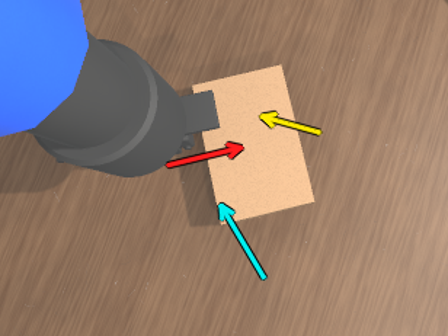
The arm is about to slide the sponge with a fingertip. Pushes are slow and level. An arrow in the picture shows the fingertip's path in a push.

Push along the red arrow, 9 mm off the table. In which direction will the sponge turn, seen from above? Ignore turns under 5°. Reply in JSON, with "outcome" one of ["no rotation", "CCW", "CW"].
{"outcome": "no rotation"}
